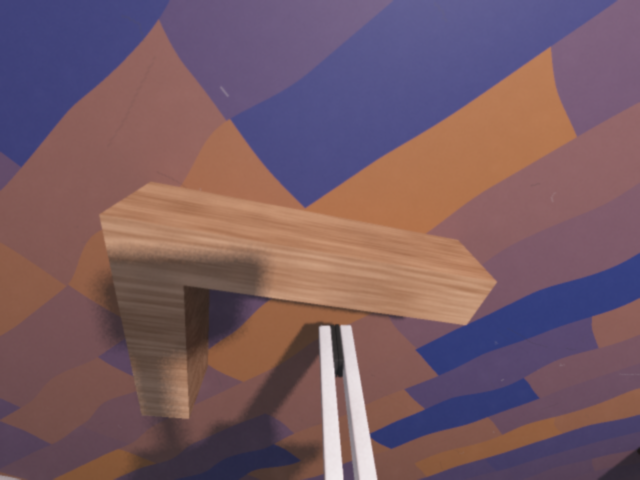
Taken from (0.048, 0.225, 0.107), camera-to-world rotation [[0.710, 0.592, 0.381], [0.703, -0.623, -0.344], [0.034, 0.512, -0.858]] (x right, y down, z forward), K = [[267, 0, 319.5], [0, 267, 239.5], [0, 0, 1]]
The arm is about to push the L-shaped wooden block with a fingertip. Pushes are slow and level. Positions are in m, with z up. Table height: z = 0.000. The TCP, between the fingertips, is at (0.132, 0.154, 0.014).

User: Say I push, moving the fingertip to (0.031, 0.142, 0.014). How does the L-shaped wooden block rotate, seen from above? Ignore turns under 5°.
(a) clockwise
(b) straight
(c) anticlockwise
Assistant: b

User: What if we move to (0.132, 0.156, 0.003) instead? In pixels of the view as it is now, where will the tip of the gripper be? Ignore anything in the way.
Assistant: (335, 314)

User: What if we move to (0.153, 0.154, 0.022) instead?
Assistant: (362, 362)
